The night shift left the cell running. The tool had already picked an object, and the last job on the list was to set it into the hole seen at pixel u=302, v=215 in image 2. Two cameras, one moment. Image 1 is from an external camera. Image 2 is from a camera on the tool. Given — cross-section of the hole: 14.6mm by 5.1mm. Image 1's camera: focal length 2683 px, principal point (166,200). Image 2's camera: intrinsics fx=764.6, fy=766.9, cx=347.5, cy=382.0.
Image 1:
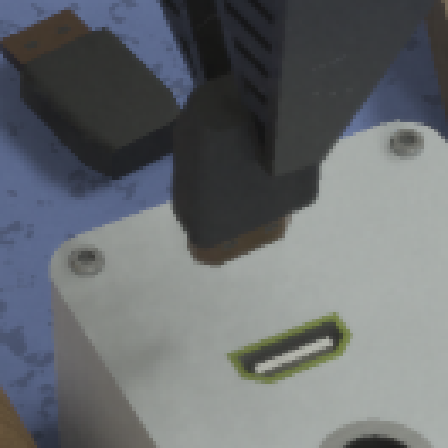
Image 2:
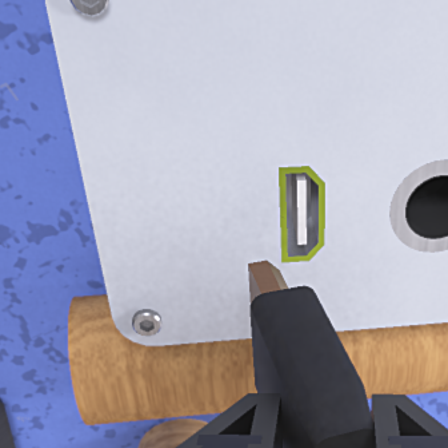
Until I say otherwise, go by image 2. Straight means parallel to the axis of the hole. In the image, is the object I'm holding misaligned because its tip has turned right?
No

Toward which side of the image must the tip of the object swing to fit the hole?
Right

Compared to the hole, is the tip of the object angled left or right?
Left.

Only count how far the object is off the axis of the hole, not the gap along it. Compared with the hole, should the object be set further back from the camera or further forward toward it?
Further forward

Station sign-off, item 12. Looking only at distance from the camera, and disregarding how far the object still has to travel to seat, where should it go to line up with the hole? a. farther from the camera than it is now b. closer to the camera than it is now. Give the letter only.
b

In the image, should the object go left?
No

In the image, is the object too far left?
Yes

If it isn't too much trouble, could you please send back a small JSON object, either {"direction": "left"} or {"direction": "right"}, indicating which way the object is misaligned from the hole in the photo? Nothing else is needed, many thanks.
{"direction": "left"}

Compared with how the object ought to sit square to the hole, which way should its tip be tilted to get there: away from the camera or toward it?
Away from the camera

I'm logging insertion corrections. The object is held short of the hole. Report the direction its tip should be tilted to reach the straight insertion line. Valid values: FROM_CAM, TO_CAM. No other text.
FROM_CAM

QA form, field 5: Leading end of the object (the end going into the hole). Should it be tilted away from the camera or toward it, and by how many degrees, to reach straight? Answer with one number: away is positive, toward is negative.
5.4°
